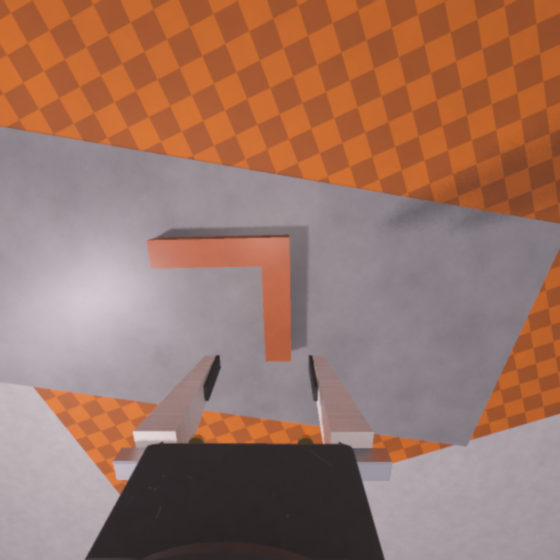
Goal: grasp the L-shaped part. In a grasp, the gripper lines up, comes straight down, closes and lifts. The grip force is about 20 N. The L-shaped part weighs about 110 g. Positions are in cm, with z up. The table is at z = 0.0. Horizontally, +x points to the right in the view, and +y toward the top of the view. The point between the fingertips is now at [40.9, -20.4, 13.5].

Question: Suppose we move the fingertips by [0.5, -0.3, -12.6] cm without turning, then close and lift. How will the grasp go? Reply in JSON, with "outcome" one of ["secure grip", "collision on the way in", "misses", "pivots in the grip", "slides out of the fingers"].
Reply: {"outcome": "secure grip"}

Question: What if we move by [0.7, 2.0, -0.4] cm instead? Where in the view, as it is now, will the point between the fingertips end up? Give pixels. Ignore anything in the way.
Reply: [276, 325]

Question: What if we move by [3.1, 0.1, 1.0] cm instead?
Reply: [324, 371]

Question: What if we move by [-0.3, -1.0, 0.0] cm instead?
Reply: [259, 377]

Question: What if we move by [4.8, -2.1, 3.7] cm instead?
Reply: [370, 453]

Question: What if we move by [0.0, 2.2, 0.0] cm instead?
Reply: [263, 324]

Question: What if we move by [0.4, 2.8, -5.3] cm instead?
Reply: [274, 282]

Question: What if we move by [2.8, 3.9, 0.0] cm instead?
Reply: [319, 293]

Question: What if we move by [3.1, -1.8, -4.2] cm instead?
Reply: [312, 348]
